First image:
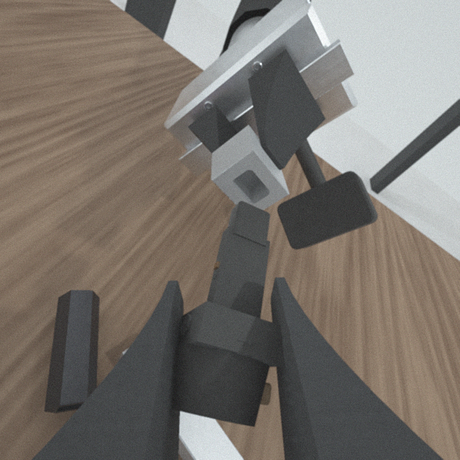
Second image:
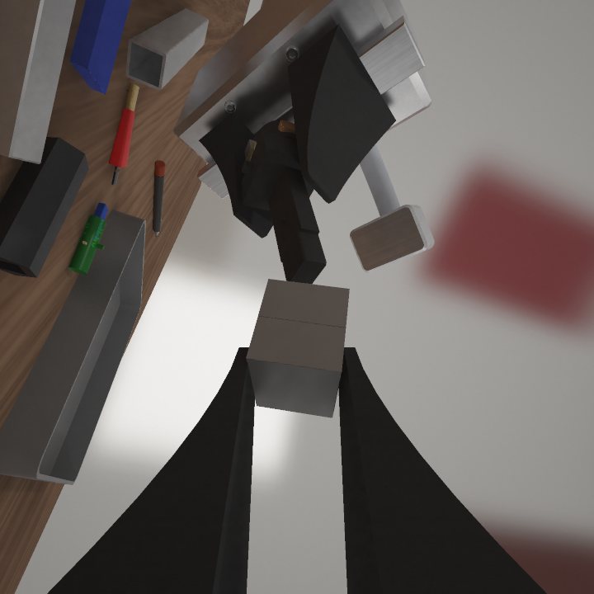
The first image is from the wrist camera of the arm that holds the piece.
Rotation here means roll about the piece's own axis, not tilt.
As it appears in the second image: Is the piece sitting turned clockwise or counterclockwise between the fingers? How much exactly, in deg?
Counterclockwise, 25 degrees

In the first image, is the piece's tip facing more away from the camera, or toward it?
Away
